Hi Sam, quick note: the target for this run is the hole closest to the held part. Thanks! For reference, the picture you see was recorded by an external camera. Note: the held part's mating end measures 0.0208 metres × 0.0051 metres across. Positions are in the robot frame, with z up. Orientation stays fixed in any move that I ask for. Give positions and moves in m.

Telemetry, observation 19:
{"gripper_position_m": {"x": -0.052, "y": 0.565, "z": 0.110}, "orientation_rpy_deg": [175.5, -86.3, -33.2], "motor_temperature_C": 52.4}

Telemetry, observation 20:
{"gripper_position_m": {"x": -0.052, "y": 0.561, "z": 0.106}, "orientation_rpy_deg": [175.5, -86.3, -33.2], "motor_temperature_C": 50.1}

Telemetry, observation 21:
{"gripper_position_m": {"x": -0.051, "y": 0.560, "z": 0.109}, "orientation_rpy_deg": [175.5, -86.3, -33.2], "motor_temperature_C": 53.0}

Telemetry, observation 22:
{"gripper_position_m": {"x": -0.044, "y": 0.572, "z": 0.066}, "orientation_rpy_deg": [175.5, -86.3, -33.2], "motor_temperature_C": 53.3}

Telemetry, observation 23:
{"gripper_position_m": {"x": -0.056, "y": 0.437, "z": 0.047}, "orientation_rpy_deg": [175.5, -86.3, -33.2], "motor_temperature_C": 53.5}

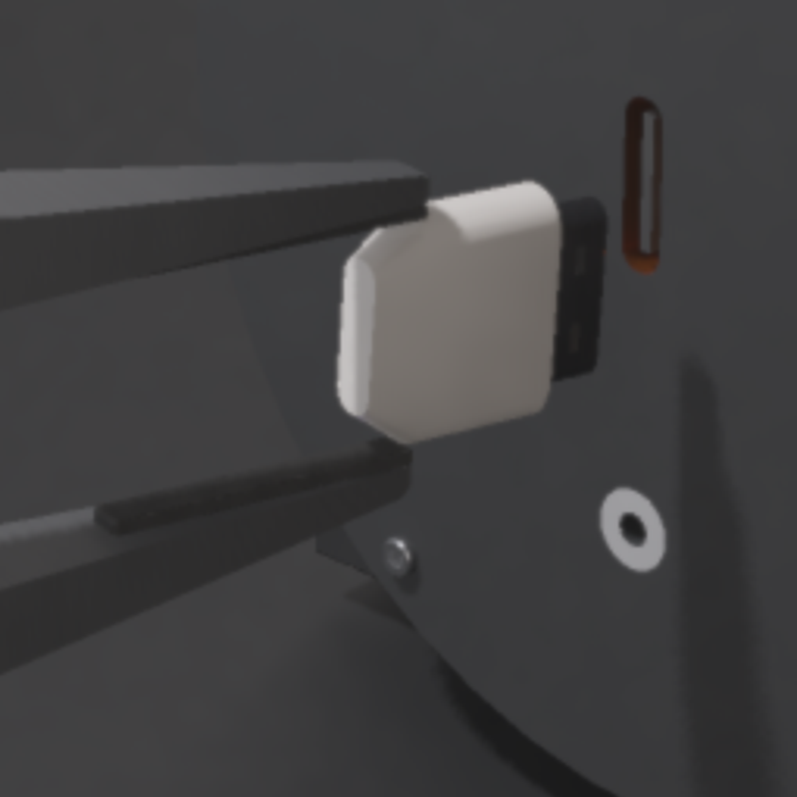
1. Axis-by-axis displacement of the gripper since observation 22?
{"x": -0.012, "y": -0.135, "z": -0.019}

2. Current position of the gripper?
{"x": -0.056, "y": 0.437, "z": 0.047}
